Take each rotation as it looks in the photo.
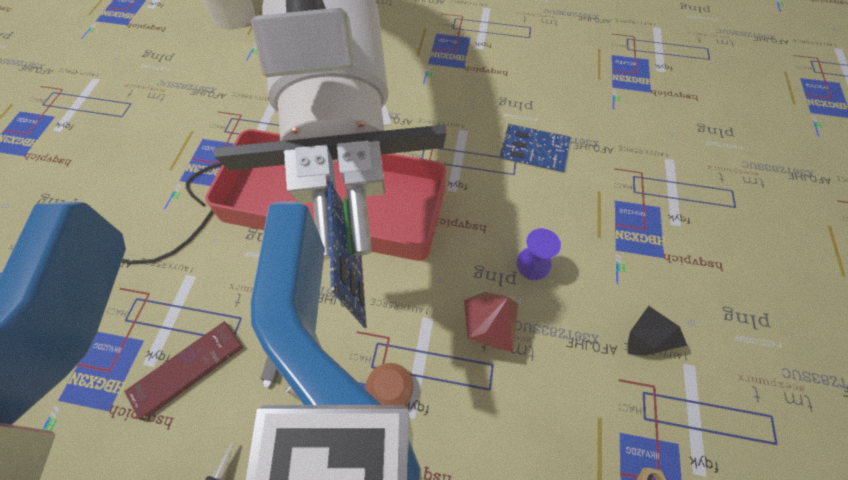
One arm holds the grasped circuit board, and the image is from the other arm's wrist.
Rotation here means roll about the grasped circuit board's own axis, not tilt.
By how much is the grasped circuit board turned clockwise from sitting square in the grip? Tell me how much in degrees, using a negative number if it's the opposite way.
-12
